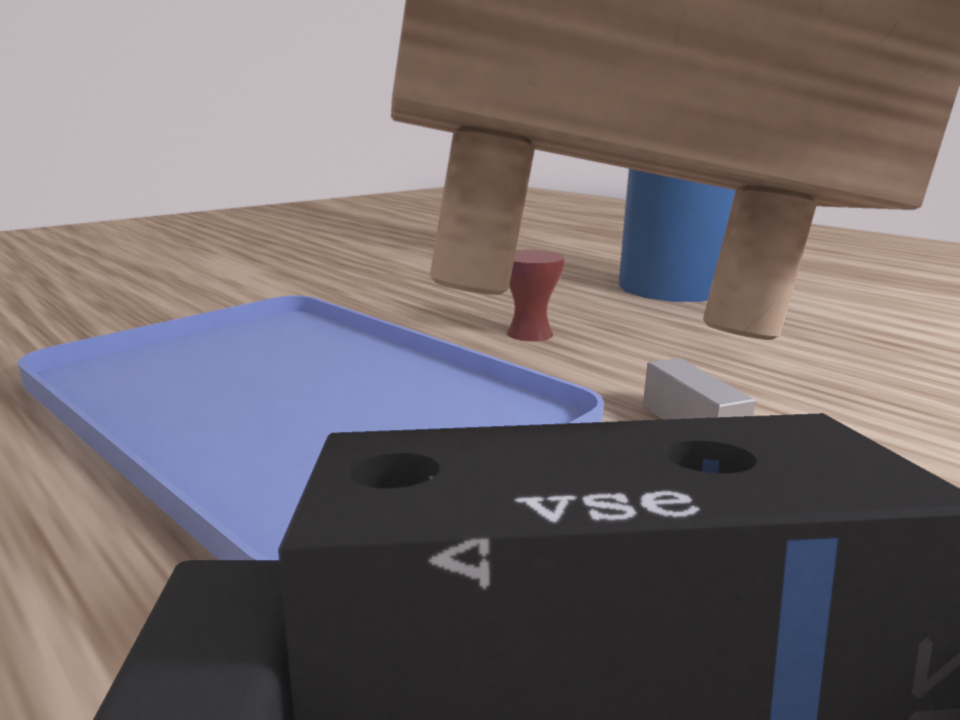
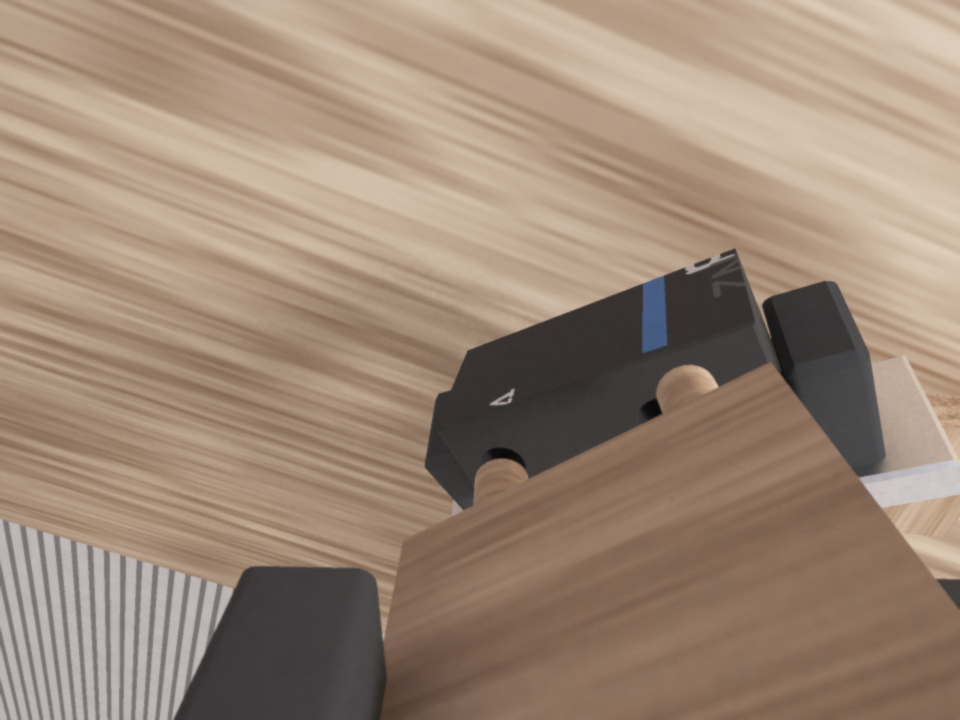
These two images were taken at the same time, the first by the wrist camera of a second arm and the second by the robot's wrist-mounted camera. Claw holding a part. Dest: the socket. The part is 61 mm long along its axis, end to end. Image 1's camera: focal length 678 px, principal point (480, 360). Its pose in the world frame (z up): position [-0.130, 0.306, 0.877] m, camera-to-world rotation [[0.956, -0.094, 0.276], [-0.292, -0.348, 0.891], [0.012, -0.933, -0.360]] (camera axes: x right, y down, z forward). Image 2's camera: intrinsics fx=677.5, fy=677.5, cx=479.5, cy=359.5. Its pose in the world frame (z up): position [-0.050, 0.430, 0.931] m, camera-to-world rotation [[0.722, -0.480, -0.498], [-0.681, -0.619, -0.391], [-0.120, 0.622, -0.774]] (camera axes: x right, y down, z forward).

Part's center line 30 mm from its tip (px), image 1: (673, 20)
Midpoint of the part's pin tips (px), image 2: (589, 435)
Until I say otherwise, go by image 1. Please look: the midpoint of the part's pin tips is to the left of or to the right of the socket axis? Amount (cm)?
Right, 0.53 cm
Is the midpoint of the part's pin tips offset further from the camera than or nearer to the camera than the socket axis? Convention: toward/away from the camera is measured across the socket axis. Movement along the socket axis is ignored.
Further
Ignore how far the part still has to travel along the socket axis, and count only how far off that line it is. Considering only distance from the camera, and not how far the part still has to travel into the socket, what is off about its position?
It is too far from the camera
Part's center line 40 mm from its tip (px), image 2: (632, 654)
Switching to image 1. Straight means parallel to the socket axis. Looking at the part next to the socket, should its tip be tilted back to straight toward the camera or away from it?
Its tip should be tilted back away from the camera.
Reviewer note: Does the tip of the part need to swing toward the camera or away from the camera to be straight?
The tip needs to swing 3° away from the camera.
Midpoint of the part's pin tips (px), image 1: (608, 310)
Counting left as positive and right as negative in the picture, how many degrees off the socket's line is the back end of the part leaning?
-11°
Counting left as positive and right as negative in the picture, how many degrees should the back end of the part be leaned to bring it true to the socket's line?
11°
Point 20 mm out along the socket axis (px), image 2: (568, 523)
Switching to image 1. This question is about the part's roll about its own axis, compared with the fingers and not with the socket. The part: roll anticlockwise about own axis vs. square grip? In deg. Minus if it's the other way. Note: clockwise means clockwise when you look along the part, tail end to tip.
32
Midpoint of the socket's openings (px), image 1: (554, 462)
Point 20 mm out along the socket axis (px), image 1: (556, 260)
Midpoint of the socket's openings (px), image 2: (579, 443)
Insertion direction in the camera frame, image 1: [0.02, 0.97, 0.23]
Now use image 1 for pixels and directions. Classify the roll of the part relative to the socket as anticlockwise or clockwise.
Anticlockwise
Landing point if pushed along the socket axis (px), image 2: (595, 386)
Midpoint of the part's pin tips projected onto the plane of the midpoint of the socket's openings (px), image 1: (605, 425)
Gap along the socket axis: 1.34 cm
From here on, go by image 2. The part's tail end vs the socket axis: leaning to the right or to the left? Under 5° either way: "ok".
Right
